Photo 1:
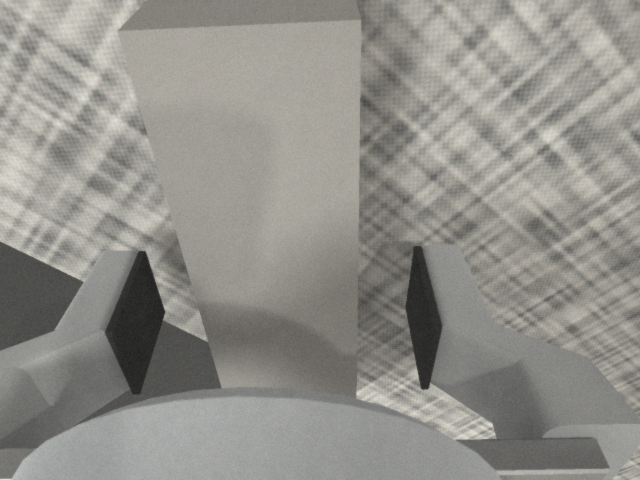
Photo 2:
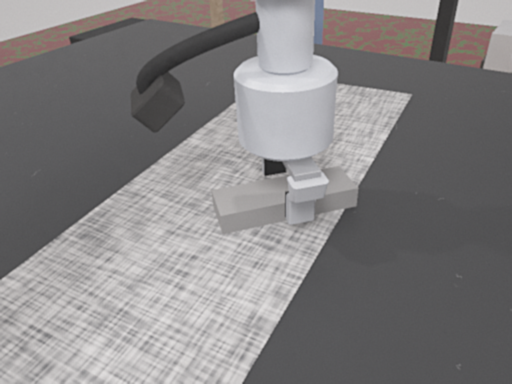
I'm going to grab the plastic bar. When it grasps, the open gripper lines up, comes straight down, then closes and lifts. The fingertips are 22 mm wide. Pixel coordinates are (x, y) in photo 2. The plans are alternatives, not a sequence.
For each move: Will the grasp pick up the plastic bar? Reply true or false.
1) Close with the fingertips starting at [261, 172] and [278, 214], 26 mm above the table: false
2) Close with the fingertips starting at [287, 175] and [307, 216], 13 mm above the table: true
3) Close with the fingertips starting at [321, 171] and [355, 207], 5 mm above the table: true
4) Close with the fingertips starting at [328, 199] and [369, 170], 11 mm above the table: false
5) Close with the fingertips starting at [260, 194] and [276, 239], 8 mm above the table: false
